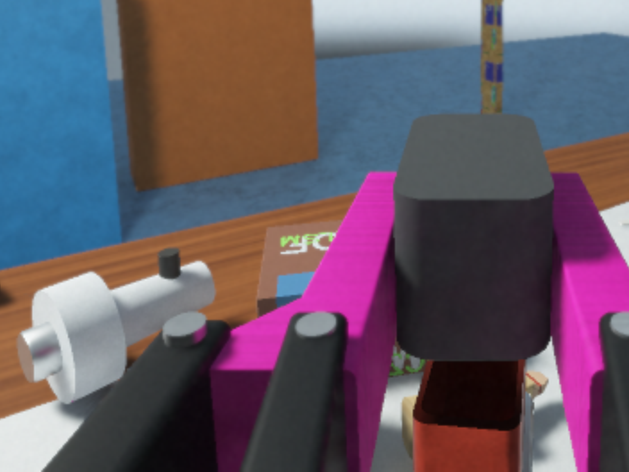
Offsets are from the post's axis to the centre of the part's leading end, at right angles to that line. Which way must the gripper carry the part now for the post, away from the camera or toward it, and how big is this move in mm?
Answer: Away from the camera, 3 mm.
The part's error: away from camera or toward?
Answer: Toward the camera.
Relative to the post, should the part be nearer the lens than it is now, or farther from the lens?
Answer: Farther
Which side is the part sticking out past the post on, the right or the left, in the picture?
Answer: left
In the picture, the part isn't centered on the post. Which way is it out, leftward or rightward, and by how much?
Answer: Leftward, 1 mm
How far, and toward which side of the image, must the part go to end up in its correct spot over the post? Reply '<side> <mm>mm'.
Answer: right 1mm
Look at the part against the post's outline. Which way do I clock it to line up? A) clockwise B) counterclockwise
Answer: A
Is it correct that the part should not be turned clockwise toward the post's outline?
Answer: No
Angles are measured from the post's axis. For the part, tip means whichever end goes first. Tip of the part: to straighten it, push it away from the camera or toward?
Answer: Toward
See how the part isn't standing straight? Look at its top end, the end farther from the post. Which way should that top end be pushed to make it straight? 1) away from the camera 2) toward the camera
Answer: 1
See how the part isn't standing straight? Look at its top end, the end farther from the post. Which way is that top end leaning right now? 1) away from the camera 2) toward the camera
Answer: 2
